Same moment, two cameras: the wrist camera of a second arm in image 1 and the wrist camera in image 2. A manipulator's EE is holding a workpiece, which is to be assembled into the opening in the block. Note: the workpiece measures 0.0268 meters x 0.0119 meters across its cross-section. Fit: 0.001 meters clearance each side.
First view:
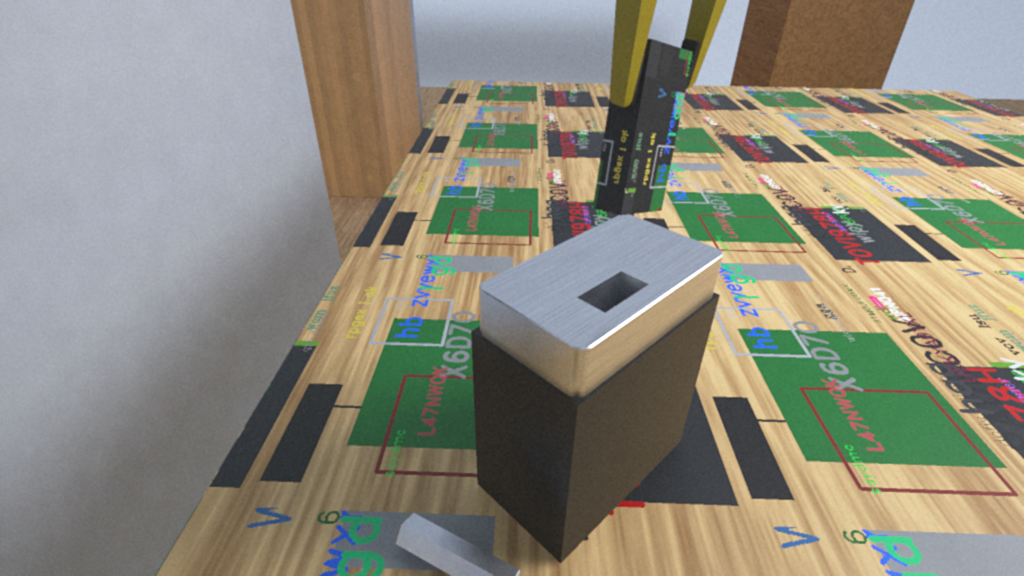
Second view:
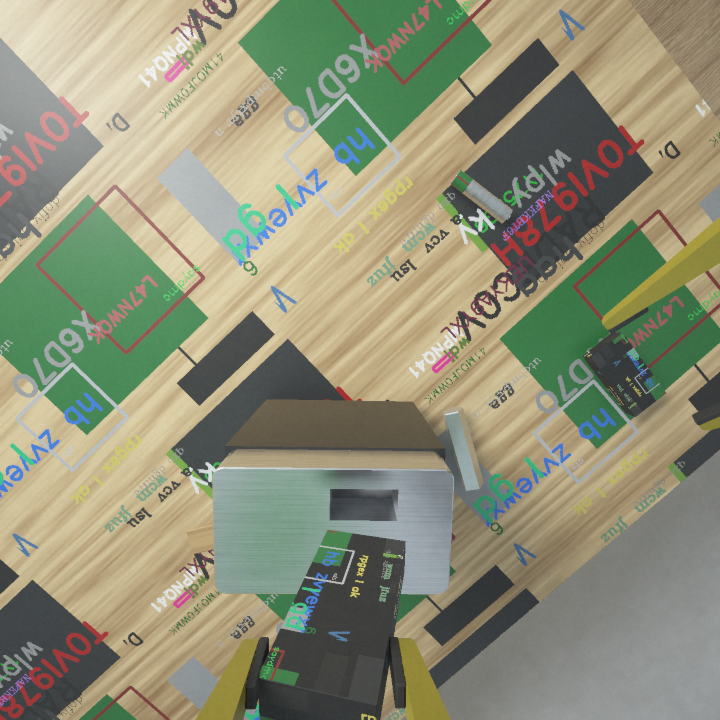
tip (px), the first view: [628, 209]
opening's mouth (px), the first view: [613, 290]
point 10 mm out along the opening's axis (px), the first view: [616, 269]
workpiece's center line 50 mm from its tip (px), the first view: [654, 60]
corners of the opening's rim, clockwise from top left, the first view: [576, 297], [621, 271], [649, 284], [605, 312]
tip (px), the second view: [365, 550]
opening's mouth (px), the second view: [363, 505]
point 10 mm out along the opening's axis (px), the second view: [364, 516]
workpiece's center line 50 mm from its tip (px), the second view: [321, 692]
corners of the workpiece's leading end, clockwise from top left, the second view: [327, 529], [405, 540], [404, 571], [327, 559]
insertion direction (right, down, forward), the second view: [-0.03, -0.12, 0.99]
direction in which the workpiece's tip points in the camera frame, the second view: [0.21, -0.22, 0.95]
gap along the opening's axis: 35 mm
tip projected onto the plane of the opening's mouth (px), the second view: [362, 503]
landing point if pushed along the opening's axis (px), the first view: [616, 291]

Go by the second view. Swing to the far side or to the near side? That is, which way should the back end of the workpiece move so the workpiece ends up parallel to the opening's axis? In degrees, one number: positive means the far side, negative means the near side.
-5.1
